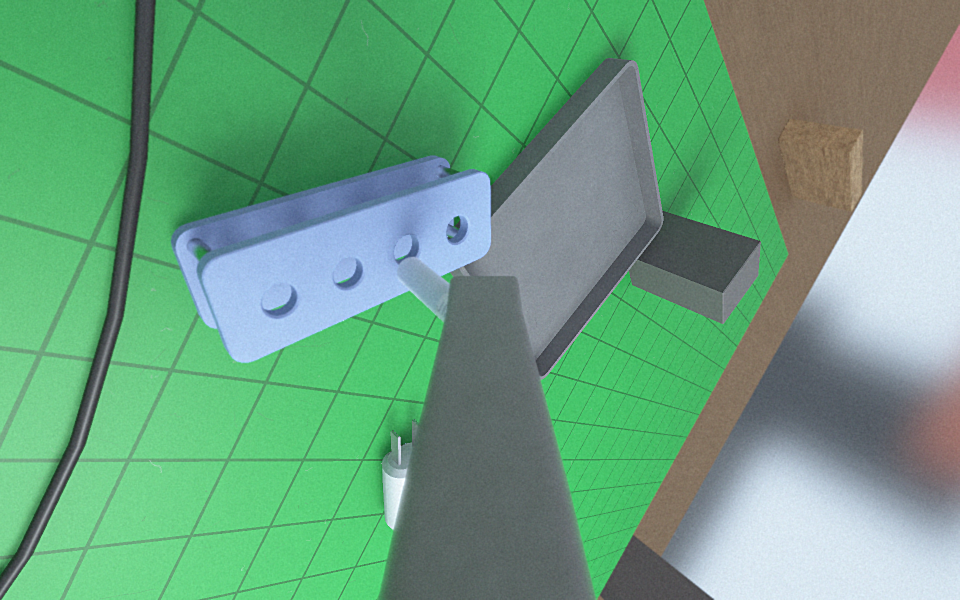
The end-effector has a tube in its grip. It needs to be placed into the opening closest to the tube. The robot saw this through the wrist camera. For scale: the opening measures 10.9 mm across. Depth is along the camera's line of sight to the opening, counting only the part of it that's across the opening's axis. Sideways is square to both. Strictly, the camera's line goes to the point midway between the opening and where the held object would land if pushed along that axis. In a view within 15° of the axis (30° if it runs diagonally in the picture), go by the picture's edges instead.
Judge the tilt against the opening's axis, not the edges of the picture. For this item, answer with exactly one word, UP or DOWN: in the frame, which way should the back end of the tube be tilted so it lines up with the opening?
UP
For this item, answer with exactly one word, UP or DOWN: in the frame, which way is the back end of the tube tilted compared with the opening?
DOWN
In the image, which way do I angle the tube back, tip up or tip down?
Tip down
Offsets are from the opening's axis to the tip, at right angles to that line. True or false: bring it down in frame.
False
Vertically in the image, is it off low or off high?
Low
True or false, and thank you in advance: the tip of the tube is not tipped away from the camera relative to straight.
False
